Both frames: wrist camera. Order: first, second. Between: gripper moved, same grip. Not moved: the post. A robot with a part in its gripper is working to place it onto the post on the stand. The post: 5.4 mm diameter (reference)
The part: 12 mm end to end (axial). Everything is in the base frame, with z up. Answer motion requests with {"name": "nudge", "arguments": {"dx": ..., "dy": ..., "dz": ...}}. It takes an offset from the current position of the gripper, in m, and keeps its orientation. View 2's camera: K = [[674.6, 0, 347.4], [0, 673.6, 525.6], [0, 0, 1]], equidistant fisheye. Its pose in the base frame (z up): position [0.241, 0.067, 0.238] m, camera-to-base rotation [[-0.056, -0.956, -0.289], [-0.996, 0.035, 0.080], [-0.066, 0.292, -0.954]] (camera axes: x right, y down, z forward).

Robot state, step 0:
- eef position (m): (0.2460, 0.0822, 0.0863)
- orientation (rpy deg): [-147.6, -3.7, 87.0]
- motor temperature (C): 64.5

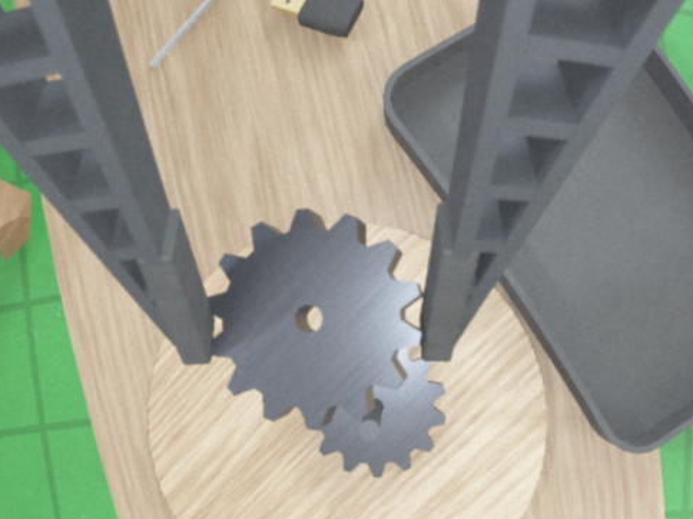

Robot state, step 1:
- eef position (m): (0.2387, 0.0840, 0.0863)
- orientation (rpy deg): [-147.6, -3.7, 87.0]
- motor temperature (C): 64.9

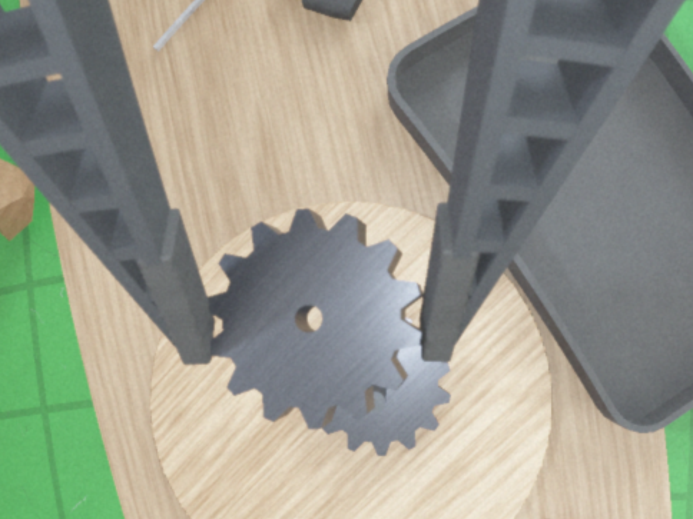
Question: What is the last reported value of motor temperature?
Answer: 64.9 C
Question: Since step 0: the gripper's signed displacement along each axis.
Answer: (-0.0073, 0.0018, 0.0000)
